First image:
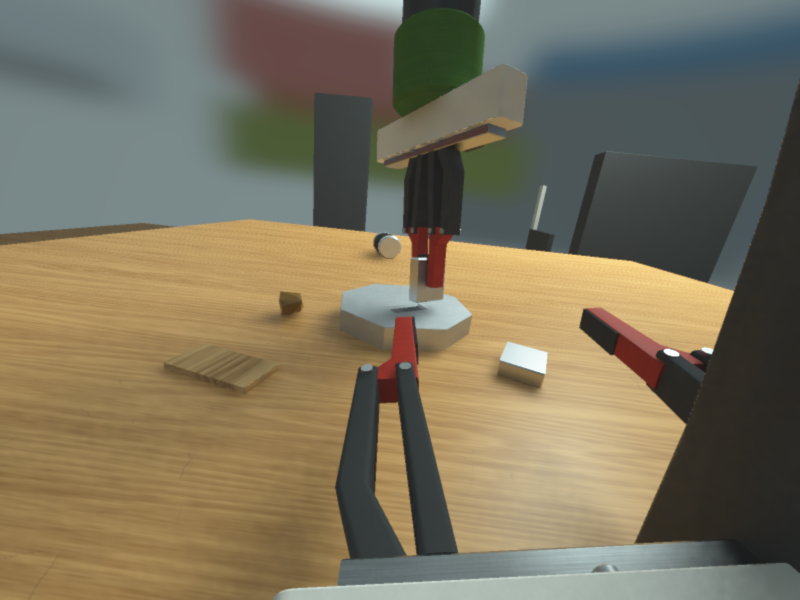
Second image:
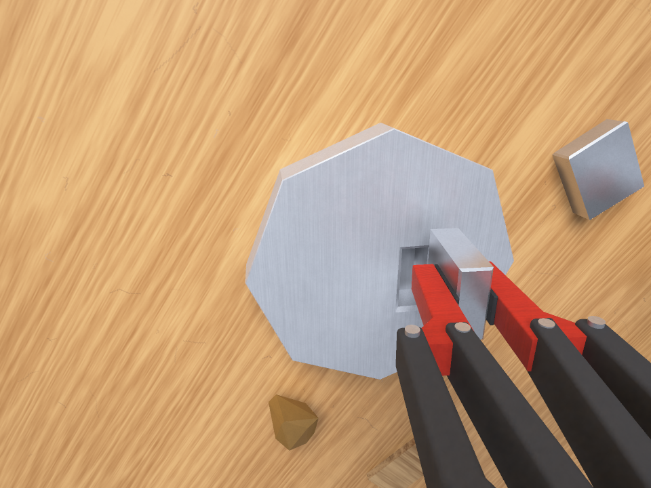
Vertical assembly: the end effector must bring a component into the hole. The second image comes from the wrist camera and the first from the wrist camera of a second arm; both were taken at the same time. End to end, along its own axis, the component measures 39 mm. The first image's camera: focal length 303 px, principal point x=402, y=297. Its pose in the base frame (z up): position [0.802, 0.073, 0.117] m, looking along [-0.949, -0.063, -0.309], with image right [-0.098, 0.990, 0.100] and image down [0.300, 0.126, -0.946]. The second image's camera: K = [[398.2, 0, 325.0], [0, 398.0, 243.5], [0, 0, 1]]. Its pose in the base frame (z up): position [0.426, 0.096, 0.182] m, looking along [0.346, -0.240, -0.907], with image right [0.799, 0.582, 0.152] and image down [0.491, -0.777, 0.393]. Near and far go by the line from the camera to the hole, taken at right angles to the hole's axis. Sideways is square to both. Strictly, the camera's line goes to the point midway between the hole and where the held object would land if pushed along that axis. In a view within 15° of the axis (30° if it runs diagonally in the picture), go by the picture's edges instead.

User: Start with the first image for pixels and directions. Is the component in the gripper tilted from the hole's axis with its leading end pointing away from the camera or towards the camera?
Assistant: towards
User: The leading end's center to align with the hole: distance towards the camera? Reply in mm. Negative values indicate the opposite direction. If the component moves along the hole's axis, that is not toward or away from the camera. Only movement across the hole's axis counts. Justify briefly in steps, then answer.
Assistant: The first image: leading end at x=426, y=300, hole at x=407, y=308
The second image: leading end at x=441, y=259, hole at x=414, y=279
Let g be the gap along the axis, d the offset away from the first image's camera, and s the offset to the right in the first image
s ≈ 16.5 mm
In the first image it looks 9.1 mm out along the axis: 0.94 g + 0.34 d - 0.01 s = 9.1
In the second image it looks -0.4 mm out along the axis: 0.58 g - 0.77 d - 0.26 s = -0.4
Solving: g = 9.2 mm, d = 1.9 mm
Final answer: 1.9
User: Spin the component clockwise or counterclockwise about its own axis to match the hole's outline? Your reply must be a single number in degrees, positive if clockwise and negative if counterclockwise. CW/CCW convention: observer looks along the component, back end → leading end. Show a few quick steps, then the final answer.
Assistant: Across its leading end, its midline runs from x=413, y=301 to x=438, y=298
Matched to the hole, that would run from x=413, y=301 to x=438, y=299
So it's rolled about 2° counterclockwise
Final answer: 2
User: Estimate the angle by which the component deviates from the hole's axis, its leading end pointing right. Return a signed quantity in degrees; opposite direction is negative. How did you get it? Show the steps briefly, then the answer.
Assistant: Leading end at x=426, y=300
10 mm back along its center line: x=426, y=289
If it were straight, that would be at x=427, y=290
The difference has a component of 0.8 px left
At about 1.09 px/mm, that's 0.8 / 1.09 = 0.7 mm
Its back end leans asin(0.7 / 10) = 4° that way, so its leading end points right
Final answer: 4
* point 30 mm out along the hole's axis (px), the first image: x=410, y=277
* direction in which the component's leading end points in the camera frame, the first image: [-0.03, 0.98, 0.20]
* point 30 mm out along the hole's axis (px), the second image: x=439, y=313
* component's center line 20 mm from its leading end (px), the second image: x=455, y=281
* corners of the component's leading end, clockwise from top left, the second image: x=431, y=230, x=455, y=229, x=449, y=287, x=427, y=288
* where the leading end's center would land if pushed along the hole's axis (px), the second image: x=433, y=251
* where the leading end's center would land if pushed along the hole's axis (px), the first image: x=424, y=309
